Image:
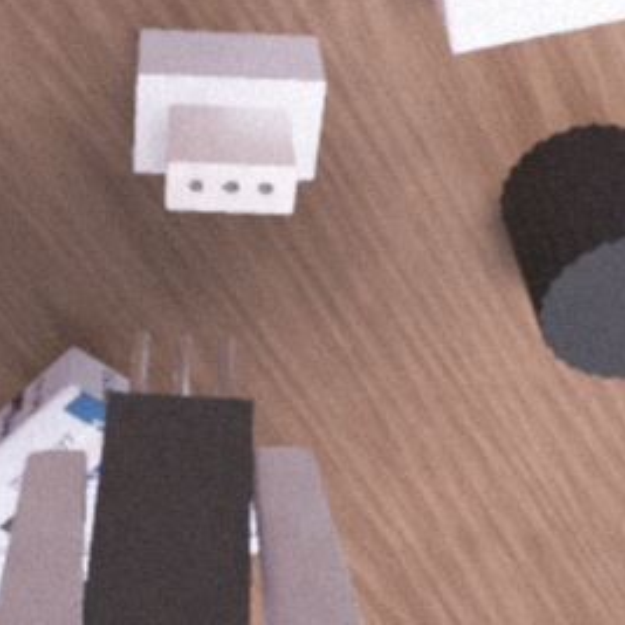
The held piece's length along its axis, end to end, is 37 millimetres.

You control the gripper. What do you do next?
Tilt the held piece's rear end 3 degrees to the right and 6 degrees toward the viewer, pivoting on its tip. Shift the held piece 6.5 mm to the right and 5.1 mm away from the viewer. Then guide it straight in.
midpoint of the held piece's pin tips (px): (184, 340)
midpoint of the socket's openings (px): (230, 188)
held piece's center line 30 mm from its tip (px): (169, 573)
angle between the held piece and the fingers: 12 degrees
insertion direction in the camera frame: [-0.01, -0.53, 0.85]
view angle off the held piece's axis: 50 degrees
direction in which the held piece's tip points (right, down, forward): [0.04, -0.62, 0.79]
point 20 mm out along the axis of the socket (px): (235, 280)
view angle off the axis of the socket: 37 degrees
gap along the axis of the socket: 36.2 mm
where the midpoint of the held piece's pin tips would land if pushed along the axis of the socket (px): (184, 160)
